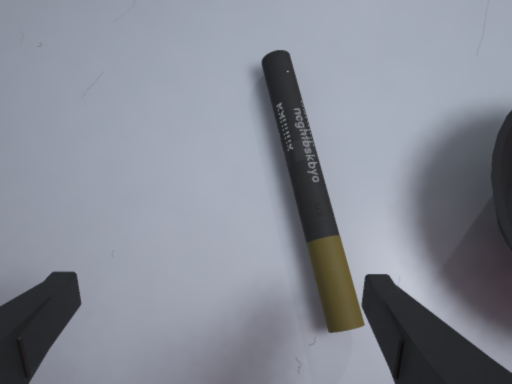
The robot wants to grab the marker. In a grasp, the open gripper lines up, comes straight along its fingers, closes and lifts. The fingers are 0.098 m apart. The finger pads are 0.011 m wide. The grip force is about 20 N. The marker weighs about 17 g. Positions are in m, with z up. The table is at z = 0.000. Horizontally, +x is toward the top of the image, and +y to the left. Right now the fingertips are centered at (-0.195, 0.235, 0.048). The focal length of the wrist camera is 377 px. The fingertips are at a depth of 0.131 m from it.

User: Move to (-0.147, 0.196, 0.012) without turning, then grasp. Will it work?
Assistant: Yes.

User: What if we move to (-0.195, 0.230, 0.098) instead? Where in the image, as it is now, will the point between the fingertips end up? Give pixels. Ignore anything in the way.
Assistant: (230, 282)

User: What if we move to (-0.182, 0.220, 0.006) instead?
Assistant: (262, 264)
